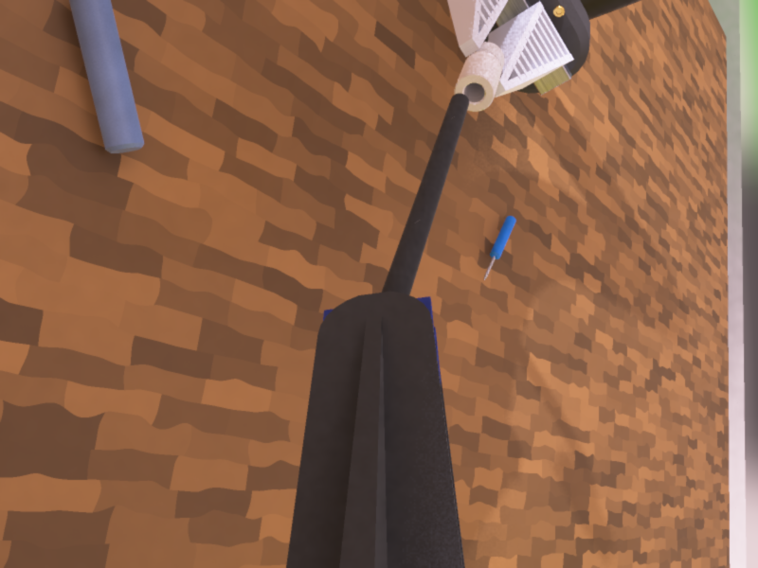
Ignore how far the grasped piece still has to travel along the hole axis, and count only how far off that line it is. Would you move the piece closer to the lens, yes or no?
No
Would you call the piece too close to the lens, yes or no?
Yes
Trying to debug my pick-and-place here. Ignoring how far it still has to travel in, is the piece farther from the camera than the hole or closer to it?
Closer
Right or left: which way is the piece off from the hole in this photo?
It's off to the left.
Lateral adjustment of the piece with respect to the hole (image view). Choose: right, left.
Right
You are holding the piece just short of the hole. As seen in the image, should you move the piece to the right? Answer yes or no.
Yes
